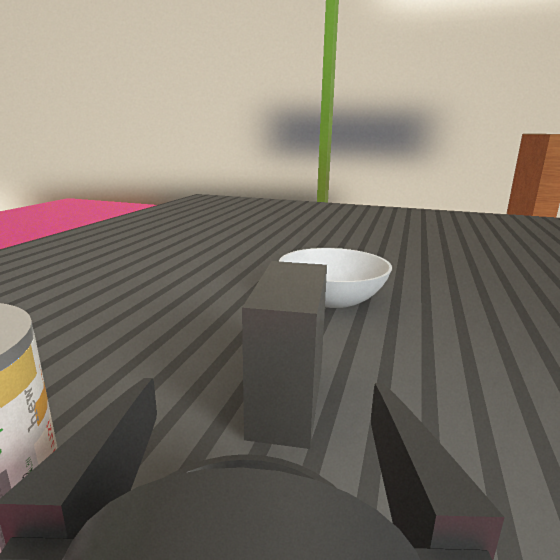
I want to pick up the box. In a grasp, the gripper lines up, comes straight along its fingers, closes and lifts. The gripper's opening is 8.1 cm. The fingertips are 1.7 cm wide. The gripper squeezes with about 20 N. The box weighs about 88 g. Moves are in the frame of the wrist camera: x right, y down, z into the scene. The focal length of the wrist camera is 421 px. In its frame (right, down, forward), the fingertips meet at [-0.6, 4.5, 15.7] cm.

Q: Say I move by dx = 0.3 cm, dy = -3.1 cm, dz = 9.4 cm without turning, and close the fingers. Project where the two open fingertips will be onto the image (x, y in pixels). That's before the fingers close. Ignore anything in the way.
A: [206, 301] and [342, 304]

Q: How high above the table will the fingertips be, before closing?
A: 8.9 cm

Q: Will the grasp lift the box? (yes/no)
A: yes
